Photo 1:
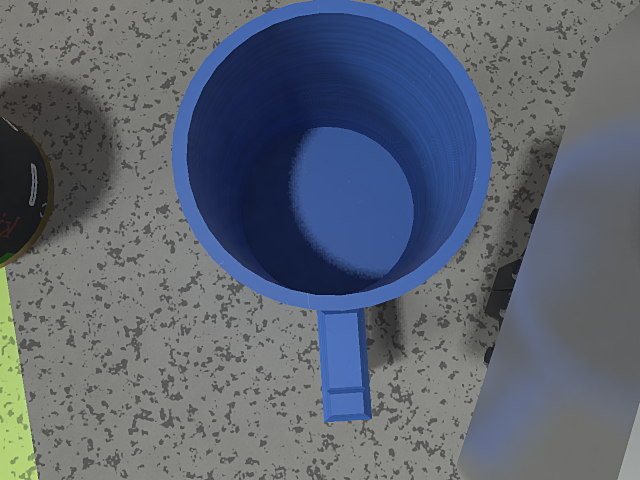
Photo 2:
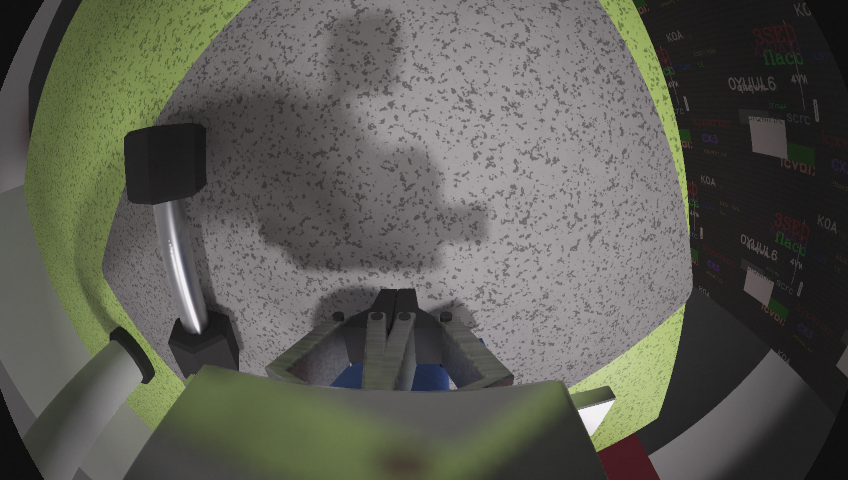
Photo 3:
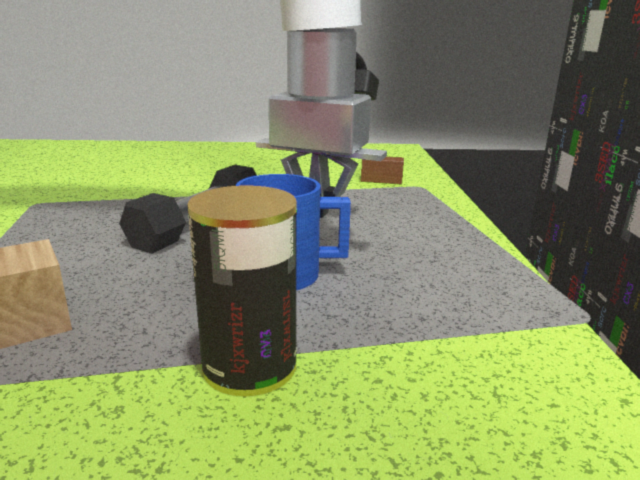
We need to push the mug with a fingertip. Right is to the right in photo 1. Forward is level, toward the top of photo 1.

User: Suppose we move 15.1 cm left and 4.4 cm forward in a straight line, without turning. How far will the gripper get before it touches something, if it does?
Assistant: About 1.9 cm
